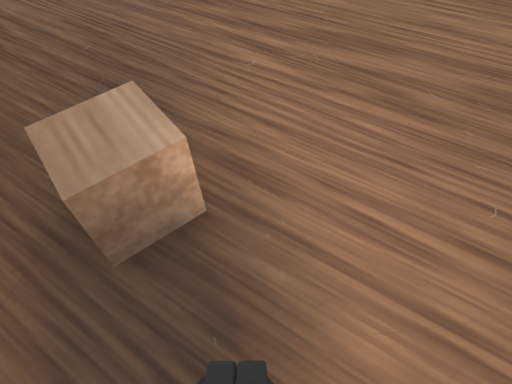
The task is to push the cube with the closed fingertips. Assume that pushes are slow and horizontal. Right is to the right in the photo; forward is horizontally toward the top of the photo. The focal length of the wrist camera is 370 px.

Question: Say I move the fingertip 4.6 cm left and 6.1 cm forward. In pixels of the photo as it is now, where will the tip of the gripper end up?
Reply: (113, 191)

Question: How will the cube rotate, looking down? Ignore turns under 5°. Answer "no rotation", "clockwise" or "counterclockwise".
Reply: clockwise

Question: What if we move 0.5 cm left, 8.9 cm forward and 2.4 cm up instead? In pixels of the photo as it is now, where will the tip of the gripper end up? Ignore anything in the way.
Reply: (224, 79)

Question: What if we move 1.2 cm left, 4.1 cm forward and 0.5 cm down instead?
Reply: (206, 244)

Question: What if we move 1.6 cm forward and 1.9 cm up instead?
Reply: (232, 285)

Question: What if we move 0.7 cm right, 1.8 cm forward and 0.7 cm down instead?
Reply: (265, 315)
